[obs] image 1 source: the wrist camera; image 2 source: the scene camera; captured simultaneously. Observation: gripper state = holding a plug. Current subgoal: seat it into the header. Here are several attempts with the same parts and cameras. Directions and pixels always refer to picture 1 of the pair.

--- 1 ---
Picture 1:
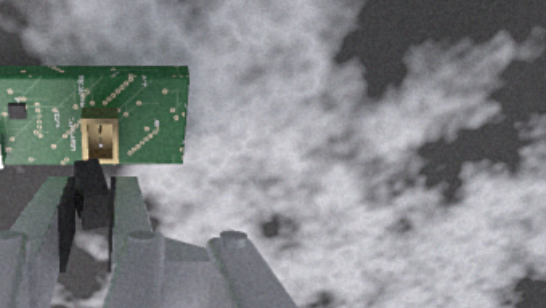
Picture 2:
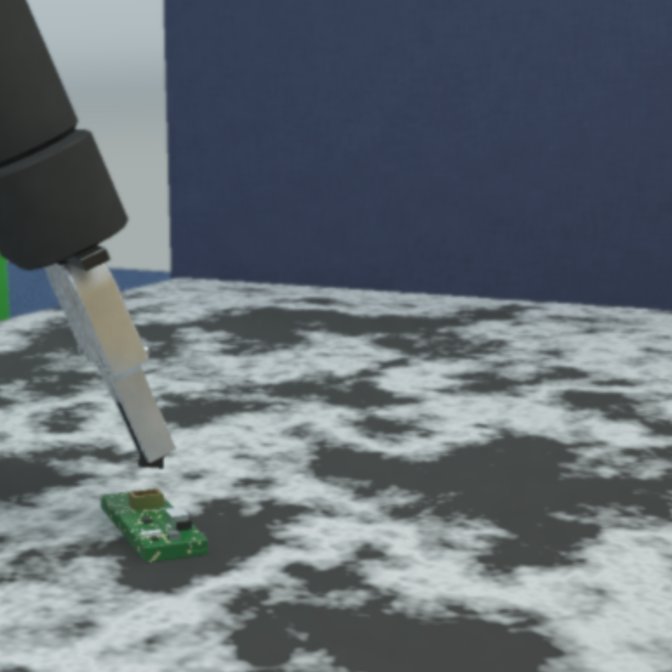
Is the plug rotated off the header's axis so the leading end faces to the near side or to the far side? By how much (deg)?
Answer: Near side, 10.2°
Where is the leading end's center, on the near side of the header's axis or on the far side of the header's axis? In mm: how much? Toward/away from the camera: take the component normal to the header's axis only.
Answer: Far side, 2 mm
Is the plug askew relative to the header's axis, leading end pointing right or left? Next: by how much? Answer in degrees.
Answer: Left, 16.0°
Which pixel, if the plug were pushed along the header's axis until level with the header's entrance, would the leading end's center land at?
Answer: (87, 147)
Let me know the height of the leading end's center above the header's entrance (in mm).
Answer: 13 mm

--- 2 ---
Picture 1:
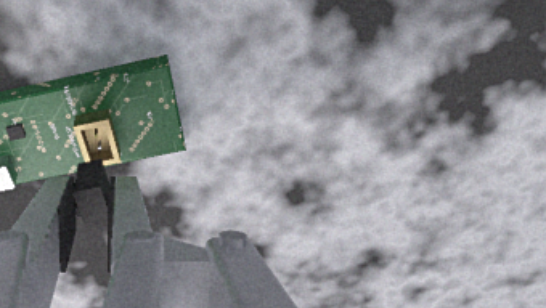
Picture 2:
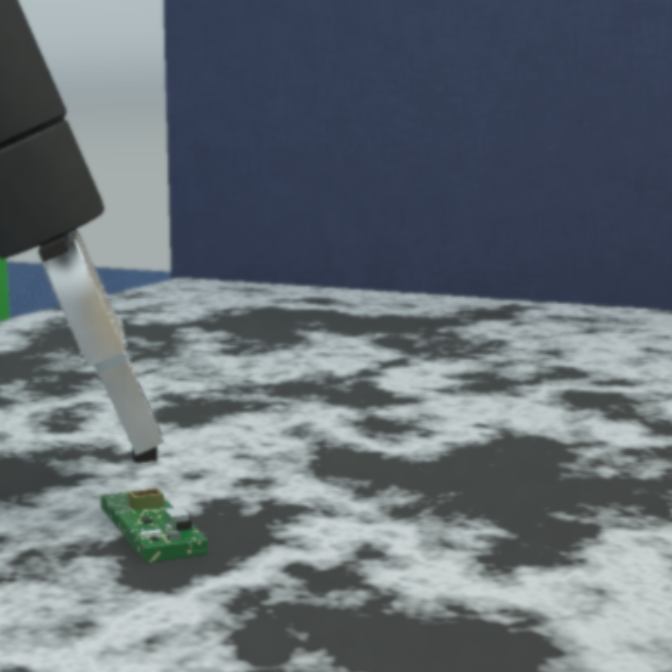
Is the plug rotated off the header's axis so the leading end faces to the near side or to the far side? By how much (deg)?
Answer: Near side, 0.1°
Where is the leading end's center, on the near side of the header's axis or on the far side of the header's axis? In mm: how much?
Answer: 0 mm
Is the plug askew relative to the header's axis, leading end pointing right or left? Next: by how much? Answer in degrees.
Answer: Right, 0.2°
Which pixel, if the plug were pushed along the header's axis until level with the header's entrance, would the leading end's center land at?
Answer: (97, 145)
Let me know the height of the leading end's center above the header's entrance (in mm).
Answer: 16 mm

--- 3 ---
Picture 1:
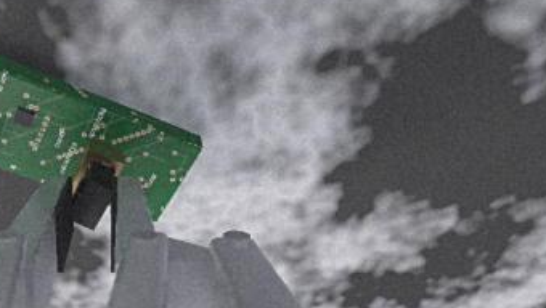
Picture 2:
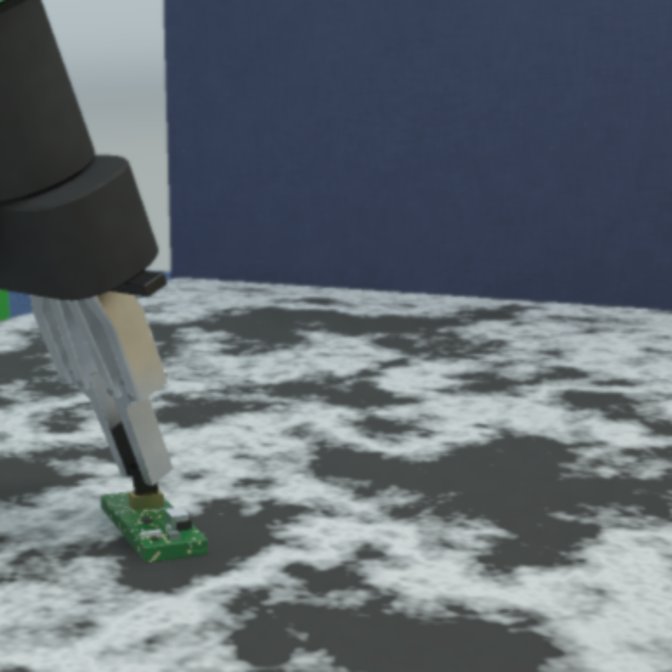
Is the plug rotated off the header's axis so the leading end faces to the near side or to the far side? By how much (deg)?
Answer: Far side, 8.3°
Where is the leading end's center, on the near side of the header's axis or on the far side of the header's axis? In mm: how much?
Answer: 0 mm
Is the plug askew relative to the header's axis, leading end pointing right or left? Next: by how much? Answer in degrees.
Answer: Right, 1.6°
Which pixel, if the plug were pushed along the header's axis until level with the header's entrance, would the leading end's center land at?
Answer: (95, 178)
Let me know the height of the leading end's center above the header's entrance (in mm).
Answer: 1 mm

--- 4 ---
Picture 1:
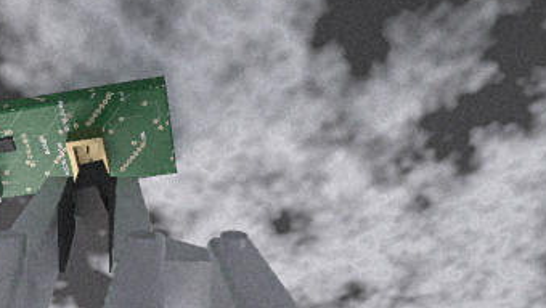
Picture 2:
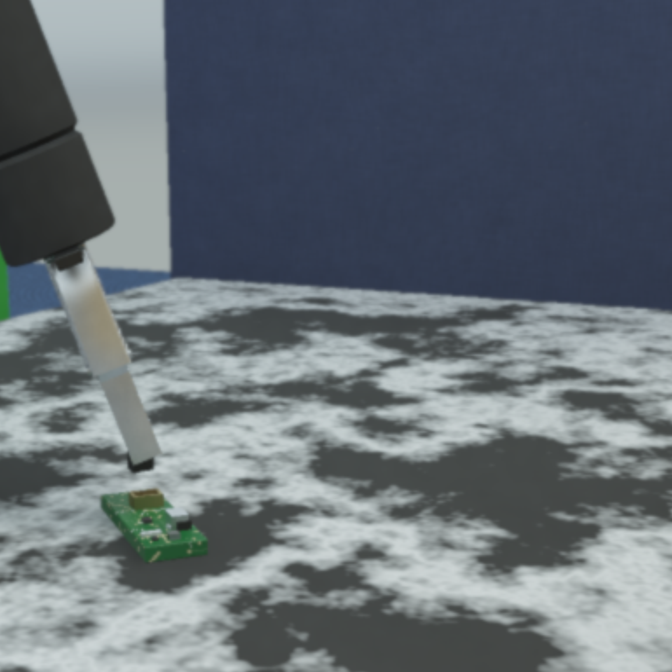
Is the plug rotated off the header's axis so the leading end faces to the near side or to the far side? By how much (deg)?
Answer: Near side, 1.3°
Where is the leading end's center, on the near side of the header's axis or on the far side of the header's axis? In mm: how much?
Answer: Near side, 2 mm
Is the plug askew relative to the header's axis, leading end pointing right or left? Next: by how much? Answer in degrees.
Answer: Right, 6.2°
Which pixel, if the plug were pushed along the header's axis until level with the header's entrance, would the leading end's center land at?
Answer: (99, 157)
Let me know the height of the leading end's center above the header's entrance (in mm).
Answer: 11 mm
